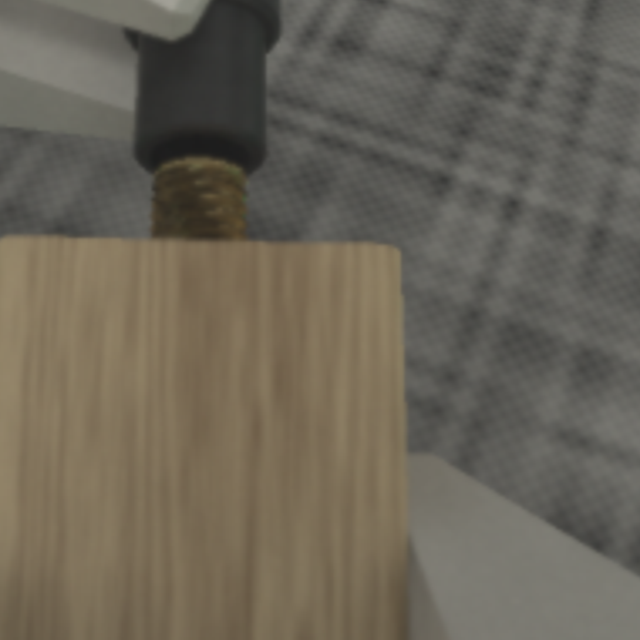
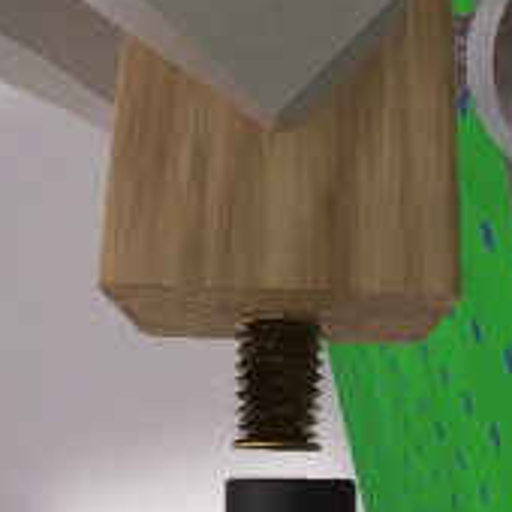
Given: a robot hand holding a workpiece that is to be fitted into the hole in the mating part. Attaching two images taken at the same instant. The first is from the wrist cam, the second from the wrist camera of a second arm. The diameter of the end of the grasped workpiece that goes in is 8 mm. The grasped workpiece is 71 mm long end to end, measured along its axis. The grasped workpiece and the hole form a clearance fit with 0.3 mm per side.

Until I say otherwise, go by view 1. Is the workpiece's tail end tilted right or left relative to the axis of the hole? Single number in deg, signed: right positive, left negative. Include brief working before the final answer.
Tip at [199, 177]
30 mm back along its center line: [192, 544]
If it were straight, that would be at [195, 543]
The difference has a component of 3.0 px left
At about 13.77 px/mm, that's 3.0 / 13.77 = 0.2 mm
Its tail end leans asin(0.2 / 30) = 0° that way
Answer: 0
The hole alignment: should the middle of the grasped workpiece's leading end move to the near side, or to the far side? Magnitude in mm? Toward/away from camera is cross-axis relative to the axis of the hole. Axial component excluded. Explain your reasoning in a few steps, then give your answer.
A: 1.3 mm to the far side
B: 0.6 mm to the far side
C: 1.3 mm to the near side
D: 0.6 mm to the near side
View 1: tip at [199, 177], hole at [199, 158]
View 2: tip at [276, 450], hole at [291, 478]
Let g be the gap along the axis, d the offset away from view 1's camera, and s the offset to the right in view 1
s ≈ 0.0 mm
In view 1 it looks 1.6 mm out along the axis: 0.89 g + 0.46 d = 1.6
In view 2 it looks -1.3 mm across the axis (right is positive): 1.0 d = -1.3
Solving: g = 2.5 mm, d = -1.3 mm
Answer: A
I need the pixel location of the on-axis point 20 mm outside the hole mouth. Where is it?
[196, 387]
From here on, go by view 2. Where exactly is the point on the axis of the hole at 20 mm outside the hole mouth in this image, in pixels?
[295, 250]
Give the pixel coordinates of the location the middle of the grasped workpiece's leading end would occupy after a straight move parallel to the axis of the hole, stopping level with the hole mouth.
[276, 478]
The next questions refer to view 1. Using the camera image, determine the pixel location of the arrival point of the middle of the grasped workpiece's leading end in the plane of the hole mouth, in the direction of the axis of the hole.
[200, 151]
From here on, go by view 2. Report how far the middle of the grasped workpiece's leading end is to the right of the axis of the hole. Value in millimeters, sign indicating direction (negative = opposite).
-1.3
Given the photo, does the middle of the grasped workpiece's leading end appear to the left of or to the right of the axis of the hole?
Left
